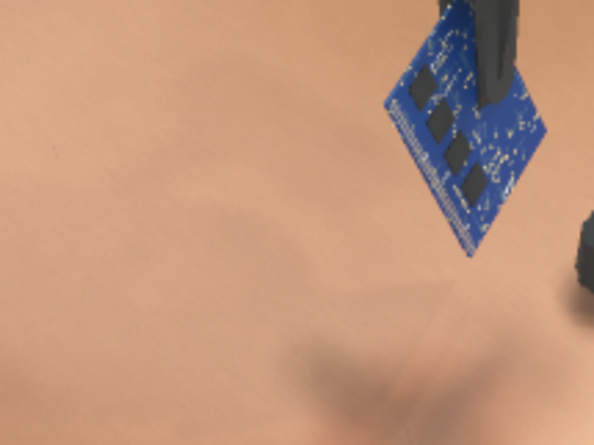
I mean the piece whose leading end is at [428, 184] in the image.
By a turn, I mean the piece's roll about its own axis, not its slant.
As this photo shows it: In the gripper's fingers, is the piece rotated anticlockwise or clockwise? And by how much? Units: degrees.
anticlockwise, 11°

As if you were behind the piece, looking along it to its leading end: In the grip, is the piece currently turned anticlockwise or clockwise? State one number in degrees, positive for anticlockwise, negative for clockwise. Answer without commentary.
-11
